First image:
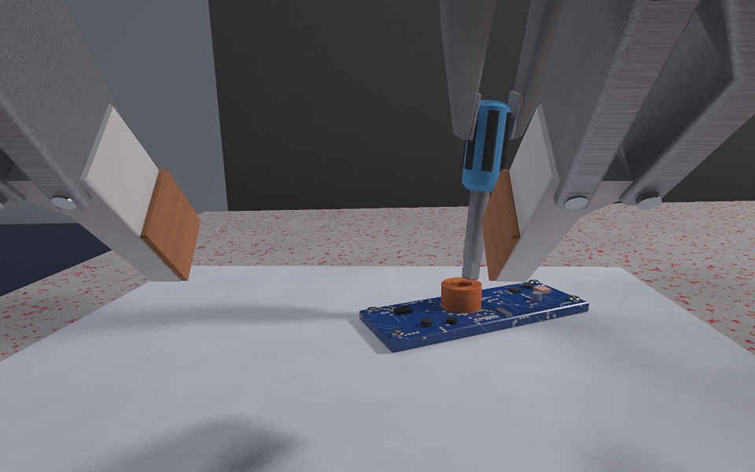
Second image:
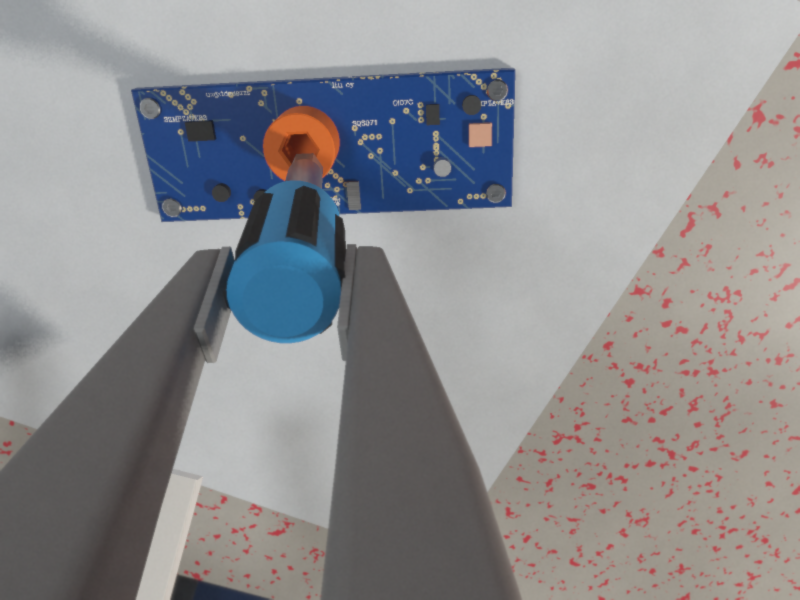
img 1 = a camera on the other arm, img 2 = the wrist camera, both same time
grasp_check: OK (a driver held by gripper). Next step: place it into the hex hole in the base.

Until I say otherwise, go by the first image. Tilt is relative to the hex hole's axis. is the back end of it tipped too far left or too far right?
right
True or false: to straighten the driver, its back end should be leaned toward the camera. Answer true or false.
true
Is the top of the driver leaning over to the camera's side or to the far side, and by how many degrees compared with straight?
To the far side, 3 degrees.
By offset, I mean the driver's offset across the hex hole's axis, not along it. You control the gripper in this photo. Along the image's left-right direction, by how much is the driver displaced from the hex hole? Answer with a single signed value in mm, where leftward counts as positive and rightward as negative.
-4.3 mm
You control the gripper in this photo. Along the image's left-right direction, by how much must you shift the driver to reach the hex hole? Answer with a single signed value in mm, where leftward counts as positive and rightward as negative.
+4.3 mm
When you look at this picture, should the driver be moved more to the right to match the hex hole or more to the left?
left
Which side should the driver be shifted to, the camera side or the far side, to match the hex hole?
The far side, 2.3 mm.
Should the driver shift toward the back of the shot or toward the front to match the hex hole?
Toward the back
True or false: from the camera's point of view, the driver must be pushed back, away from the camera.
True
